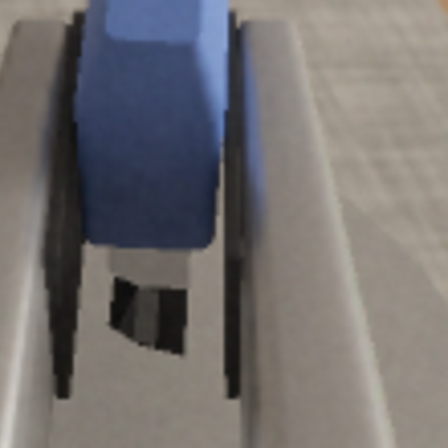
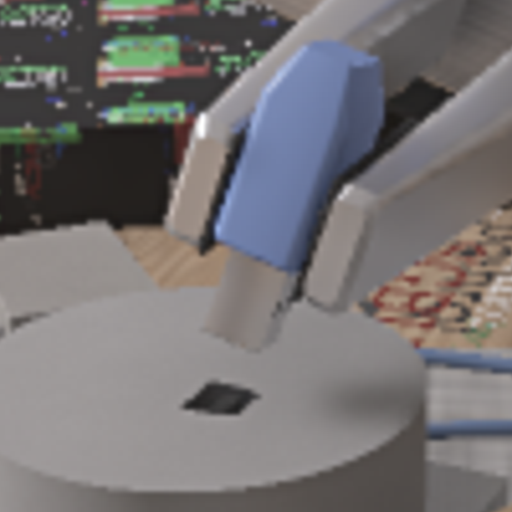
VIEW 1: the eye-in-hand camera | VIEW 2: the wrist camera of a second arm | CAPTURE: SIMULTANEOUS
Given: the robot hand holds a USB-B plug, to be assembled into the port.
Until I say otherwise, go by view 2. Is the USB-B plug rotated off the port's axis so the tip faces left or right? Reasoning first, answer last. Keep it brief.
Tip at (241, 336)
30 mm back along its center line: (323, 107)
If it were straight, that would be at (235, 99)
The difference has a component of 88.3 px right
At about 8.66 px/mm, that's 88.3 / 8.66 = 10.2 mm
Its upper end leans asin(10.2 / 30) = 20° that way, so its tip points left
Final answer: left
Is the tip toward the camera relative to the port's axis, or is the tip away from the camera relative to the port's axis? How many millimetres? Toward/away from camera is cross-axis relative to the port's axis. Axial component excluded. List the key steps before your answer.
View 2: tip at (241, 336), port at (222, 399)
View 1: tip at (151, 248), port at (149, 310)
Let g be the gap along the axis, d the offset away from view 2's camera, and s the offset to the right in view 2
s ≈ 2.6 mm
In view 2 it looks 7.7 mm out along the axis: 0.9 g + 0.44 d = 7.7
In view 1 it looks 4.9 mm out along the axis: 0.67 g - 0.53 d - 0.52 s = 4.9
Solving: g = 8.9 mm, d = -0.6 mm
Final answer: toward, 0.6 mm
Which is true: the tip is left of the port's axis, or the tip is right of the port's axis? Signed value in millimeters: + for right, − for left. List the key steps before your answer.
Tip at (241, 336), port at (222, 399)
Gap along the axis ≈ 8.9 mm
Pushed straight in, it lands at (243, 401)
Its miss has a component of 20.9 px right
Scale that way ≈ 8.03 px/mm
Offset = 20.9 / 8.03 = 2.6 mm
Final answer: 2.6
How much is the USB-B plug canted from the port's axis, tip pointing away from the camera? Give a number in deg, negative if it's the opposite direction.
-3
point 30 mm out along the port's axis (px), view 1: (255, 89)
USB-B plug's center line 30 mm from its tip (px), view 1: (154, 47)
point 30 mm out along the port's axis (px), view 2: (214, 171)
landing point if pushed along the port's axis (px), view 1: (122, 309)
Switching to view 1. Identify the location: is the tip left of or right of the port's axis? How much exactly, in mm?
left, 2.3 mm
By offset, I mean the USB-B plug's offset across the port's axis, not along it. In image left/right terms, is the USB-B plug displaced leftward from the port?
Yes
